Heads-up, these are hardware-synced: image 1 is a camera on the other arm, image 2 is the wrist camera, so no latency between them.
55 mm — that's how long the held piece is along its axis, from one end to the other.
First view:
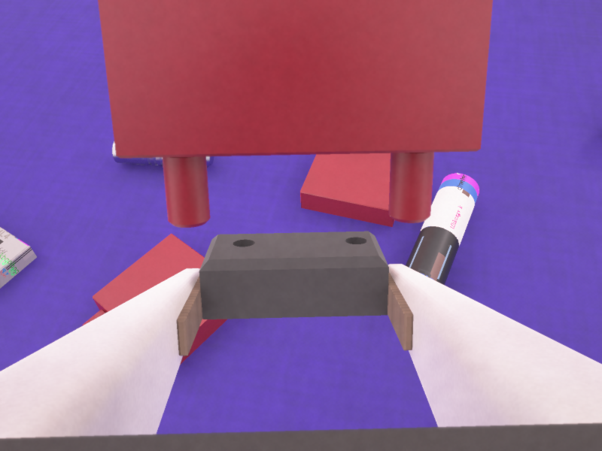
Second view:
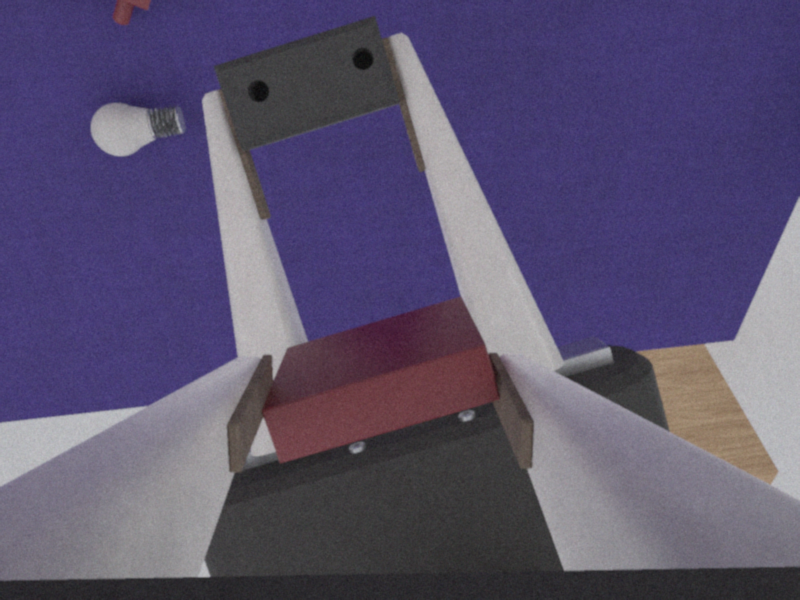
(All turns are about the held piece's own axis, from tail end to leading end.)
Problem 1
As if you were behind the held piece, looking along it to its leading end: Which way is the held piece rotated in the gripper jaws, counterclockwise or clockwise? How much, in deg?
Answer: counterclockwise, 16°
